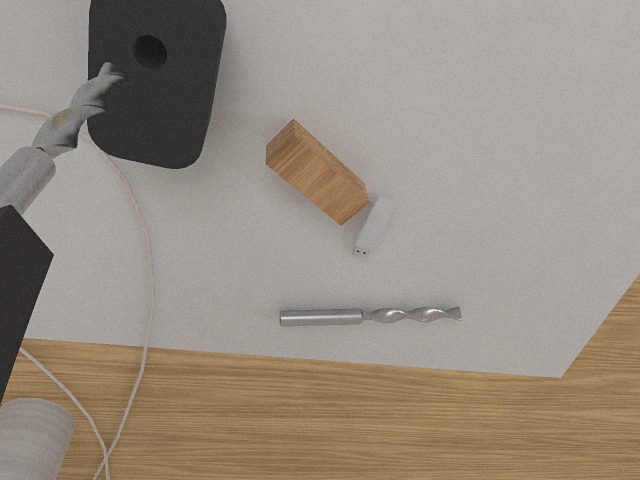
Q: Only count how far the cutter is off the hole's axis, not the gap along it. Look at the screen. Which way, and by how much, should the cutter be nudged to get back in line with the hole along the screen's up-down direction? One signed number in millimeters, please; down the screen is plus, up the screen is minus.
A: -2.5 mm
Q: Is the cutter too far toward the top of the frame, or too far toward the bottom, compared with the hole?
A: Too far toward the bottom
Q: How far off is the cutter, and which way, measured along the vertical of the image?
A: 2.5 mm toward the bottom
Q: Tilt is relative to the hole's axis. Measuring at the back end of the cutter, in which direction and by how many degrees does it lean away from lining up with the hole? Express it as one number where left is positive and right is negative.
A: +4°
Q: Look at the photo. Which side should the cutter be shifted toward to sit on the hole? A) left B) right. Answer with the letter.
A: B
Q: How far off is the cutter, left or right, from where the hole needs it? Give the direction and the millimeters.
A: 8.3 mm left
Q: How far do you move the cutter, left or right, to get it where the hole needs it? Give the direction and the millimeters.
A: 8.3 mm right
